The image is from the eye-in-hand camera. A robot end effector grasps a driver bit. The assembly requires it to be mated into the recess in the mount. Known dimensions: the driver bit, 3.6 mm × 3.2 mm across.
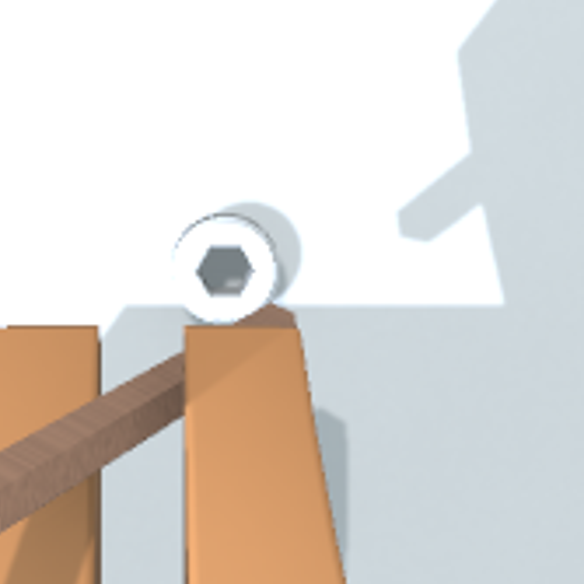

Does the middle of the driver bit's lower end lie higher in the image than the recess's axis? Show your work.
Tip at [274, 328], recess at [226, 271]
Gap along the axis ≈ 10.7 mm
Pushed straight in, it lands at [266, 304]
Its miss has a component of 32.6 px toward the bottom of the picture
Scale that way ≈ 13.96 px/mm
Offset = 32.6 / 13.96 = 2.3 mm
=> no

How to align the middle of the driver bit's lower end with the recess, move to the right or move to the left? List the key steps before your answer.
Tip at [274, 328], recess at [226, 271]
Gap along the axis ≈ 10.7 mm
Pushed straight in, it lands at [266, 304]
Its miss has a component of 40.3 px to the right
Scale that way ≈ 14.11 px/mm
Offset = 40.3 / 14.11 = 2.9 mm
=> left

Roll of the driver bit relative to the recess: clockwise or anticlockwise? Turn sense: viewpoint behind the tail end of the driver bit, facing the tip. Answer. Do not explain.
clockwise

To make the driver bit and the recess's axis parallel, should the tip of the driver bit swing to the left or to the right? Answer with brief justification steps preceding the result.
Tip at [274, 328]
30 mm back along its center line: [129, 415]
If it were straight, that would be at [307, 420]
The difference has a component of 177.4 px to the left
At about 18.64 px/mm, that's 177.4 / 18.64 = 9.5 mm
Its tail end leans asin(9.5 / 30) = 18° that way, so its tip points to the right
=> left
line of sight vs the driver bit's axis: 18°
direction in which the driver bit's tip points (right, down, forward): [0.33, -0.16, 0.93]
